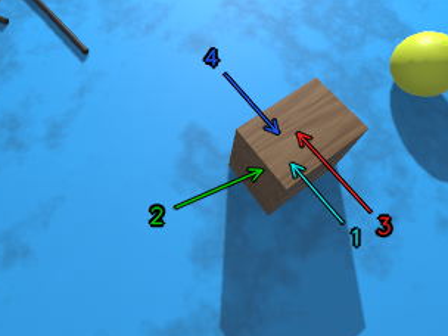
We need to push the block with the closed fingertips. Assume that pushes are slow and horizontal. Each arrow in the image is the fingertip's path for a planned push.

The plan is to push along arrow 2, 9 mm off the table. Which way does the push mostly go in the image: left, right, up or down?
right

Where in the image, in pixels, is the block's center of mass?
(291, 148)

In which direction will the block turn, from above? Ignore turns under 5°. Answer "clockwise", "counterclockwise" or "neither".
neither
